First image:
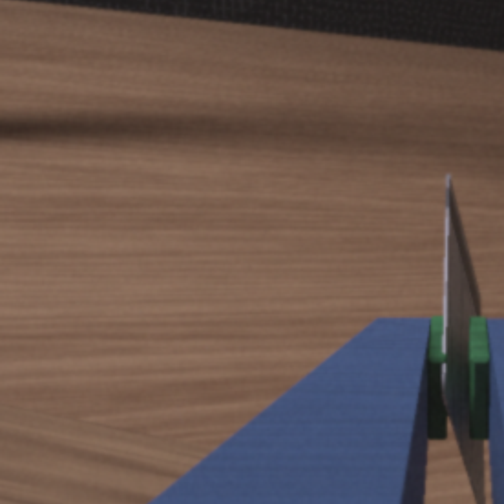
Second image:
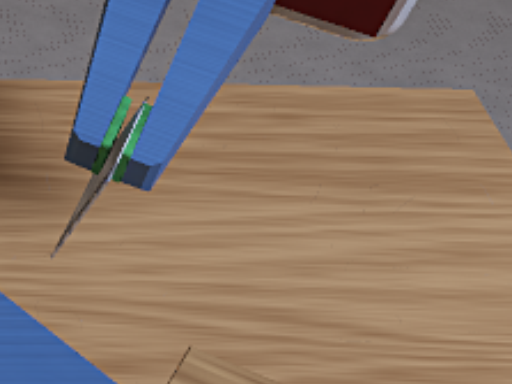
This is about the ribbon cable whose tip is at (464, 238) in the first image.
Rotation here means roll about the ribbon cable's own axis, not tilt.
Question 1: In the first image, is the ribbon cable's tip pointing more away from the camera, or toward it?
Away
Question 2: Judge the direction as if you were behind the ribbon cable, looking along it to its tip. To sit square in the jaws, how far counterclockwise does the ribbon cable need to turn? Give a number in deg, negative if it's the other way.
-12.9
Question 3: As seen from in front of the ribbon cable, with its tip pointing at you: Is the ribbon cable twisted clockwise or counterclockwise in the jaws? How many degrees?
12.9° clockwise
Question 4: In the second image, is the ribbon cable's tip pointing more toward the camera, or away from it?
Toward
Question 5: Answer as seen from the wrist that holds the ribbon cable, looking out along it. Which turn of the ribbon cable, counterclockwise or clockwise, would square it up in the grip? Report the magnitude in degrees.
12.9° clockwise
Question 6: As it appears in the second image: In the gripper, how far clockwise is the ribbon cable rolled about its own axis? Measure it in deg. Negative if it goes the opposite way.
+12.9
